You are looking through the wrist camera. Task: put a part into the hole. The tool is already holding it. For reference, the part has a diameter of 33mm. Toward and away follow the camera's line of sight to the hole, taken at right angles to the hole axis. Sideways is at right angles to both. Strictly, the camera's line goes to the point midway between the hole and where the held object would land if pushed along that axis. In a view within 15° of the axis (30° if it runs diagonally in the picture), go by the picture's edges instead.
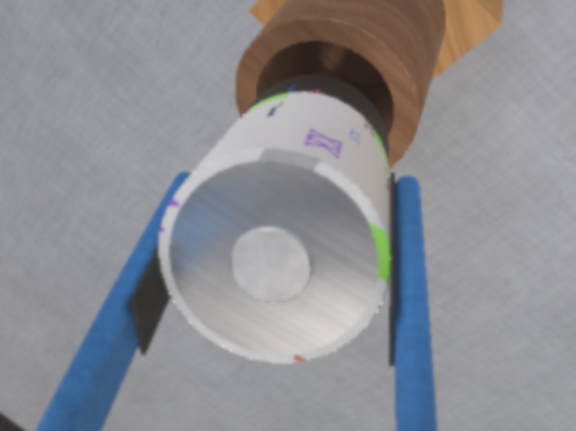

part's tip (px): (313, 149)
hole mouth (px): (323, 105)
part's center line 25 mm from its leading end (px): (300, 184)
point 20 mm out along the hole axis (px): (299, 152)
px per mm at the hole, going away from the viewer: 3.5
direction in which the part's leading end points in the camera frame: [0.01, -0.25, 0.97]
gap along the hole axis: 15.6 mm
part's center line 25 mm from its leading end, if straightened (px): (278, 220)
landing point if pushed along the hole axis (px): (331, 112)

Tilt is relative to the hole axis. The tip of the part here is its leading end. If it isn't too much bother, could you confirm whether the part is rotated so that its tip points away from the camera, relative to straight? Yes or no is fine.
Yes

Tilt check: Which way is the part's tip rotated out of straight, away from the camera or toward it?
The tip is rotated 22° away from the camera.

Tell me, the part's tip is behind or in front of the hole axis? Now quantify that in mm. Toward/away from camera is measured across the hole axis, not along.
0.9 mm behind

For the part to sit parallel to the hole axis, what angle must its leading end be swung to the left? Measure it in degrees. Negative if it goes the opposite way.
-1

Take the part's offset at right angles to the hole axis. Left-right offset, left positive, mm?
-2.3 mm
